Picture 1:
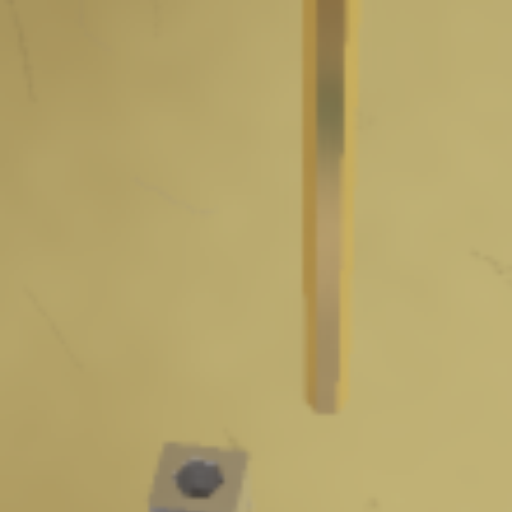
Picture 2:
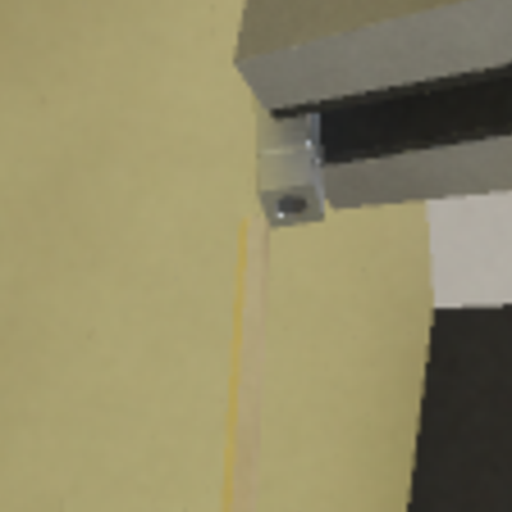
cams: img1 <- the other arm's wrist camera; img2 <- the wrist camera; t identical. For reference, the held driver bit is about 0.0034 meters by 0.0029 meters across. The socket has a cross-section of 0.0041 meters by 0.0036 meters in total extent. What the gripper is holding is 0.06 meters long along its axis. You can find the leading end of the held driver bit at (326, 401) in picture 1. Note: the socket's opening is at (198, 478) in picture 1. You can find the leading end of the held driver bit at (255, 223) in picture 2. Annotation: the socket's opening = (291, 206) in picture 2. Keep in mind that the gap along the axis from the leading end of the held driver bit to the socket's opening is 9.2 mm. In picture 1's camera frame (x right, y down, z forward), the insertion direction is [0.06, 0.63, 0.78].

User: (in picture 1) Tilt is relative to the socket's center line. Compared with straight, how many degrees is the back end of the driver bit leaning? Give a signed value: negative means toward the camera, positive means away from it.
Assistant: +3.6°
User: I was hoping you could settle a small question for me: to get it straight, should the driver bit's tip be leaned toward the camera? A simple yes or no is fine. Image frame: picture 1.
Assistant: No
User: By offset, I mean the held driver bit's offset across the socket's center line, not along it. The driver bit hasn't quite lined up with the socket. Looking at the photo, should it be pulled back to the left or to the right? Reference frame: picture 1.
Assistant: It should be pulled back to the left.
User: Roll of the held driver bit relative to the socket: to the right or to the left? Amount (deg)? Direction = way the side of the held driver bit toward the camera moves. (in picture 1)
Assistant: Can't tell exactly from this view: somewhere between 6.0° left and 27.0° right. A closer look or another angle would help.
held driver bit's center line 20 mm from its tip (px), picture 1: (329, 193)
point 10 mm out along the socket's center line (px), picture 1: (188, 399)
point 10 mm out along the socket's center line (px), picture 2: (294, 278)
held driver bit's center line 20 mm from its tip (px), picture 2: (246, 385)
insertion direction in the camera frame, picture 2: [-0.02, -0.89, 0.45]
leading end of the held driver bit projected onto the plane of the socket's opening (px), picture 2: (253, 154)
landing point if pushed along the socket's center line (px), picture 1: (327, 473)
